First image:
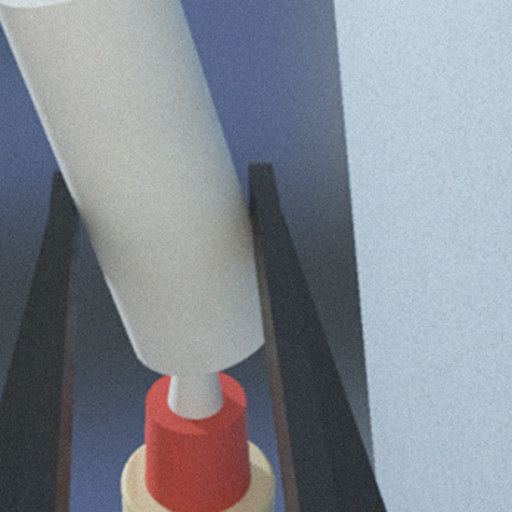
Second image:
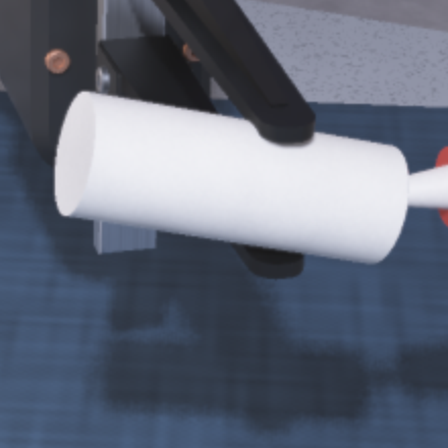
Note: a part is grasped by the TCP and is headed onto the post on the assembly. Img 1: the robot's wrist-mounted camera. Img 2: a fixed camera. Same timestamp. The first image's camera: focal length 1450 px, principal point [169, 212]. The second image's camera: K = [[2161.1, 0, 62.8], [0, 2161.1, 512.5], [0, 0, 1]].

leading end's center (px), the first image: [206, 325]
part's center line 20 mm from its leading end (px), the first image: [162, 206]
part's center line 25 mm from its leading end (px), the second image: [245, 182]
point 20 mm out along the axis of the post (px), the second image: [282, 203]
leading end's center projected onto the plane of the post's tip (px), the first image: [206, 340]
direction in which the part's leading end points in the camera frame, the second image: [0.95, 0.11, 0.31]
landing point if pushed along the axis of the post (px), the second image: [396, 203]
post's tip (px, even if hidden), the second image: [395, 192]
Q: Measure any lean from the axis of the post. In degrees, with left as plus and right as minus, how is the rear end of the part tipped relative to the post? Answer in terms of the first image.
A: +14.7°
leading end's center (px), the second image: [382, 205]
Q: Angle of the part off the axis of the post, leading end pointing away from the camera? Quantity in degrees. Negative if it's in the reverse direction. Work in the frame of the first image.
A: 1.5
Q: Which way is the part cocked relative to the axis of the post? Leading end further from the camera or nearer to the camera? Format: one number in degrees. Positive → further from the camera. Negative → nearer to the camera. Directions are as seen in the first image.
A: 1.5
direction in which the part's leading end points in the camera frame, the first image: [0.29, 0.78, 0.55]
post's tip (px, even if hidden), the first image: [194, 345]
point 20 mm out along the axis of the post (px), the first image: [190, 221]
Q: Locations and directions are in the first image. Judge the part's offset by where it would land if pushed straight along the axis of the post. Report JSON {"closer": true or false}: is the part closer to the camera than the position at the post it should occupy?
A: {"closer": false}
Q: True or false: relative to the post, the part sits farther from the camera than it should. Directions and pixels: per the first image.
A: True
